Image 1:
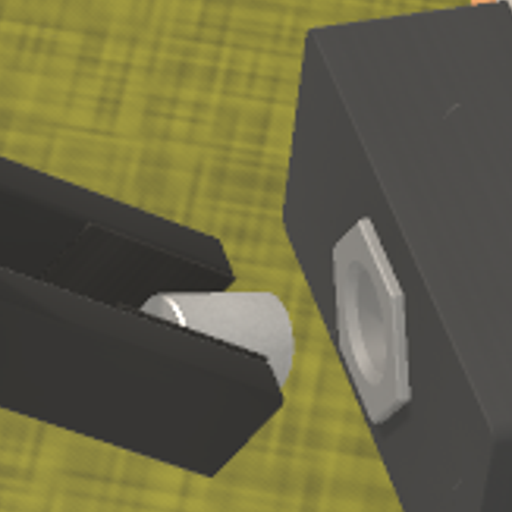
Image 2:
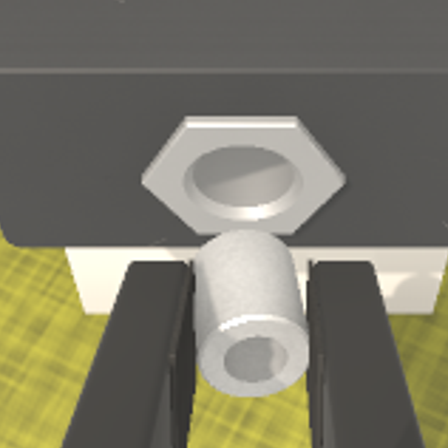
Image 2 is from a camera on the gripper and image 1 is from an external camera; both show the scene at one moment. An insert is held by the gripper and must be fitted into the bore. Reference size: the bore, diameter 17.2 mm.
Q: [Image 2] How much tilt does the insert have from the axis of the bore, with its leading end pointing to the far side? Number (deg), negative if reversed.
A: 17

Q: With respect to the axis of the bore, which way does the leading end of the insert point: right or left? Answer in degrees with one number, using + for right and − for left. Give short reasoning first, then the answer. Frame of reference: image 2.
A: Leading end at (242, 271)
10 mm back along its center line: (248, 313)
If it were straight, that would be at (241, 325)
The difference has a component of 6.9 px right
At about 6.55 px/mm, that's 6.9 / 6.55 = 1.1 mm
Its rear end leans asin(1.1 / 10) = 6° that way, so its leading end points left
Answer: -6
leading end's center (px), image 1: (265, 343)
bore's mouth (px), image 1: (364, 322)
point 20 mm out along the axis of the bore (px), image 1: (245, 341)
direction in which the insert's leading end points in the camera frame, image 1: [0.90, -0.01, 0.44]
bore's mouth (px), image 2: (243, 184)
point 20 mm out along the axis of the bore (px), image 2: (241, 285)
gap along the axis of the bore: 16.7 mm
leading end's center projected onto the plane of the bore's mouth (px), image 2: (244, 188)
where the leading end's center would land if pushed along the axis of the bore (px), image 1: (364, 327)

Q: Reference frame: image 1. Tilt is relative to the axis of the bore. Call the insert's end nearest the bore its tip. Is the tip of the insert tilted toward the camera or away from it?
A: away

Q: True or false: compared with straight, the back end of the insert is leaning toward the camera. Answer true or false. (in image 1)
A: true
